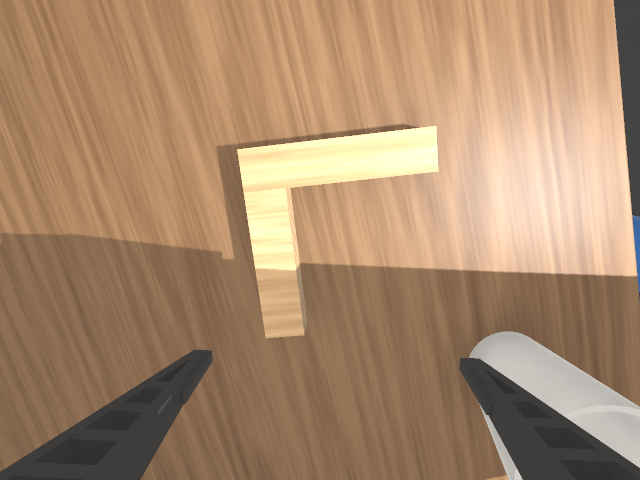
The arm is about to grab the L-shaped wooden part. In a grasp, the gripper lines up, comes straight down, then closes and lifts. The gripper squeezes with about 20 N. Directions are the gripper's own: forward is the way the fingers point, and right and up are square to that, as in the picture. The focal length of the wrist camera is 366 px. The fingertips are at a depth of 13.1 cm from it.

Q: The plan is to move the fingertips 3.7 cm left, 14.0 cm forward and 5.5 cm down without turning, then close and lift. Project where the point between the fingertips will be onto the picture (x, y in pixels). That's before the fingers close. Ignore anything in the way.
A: (286, 327)

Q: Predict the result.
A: It's held firmly, and lifts cleanly.

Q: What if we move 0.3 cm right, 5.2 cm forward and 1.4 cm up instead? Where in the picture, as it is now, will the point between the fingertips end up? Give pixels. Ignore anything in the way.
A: (342, 278)

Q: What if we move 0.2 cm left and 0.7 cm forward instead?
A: (329, 350)

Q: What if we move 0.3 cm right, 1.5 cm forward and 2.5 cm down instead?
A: (340, 394)

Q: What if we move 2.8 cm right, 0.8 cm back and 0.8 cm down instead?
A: (417, 395)

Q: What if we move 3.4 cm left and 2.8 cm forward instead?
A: (255, 323)

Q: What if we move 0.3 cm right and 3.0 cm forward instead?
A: (340, 324)

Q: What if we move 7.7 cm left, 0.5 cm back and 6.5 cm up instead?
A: (93, 171)

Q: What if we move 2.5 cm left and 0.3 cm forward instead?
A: (266, 352)
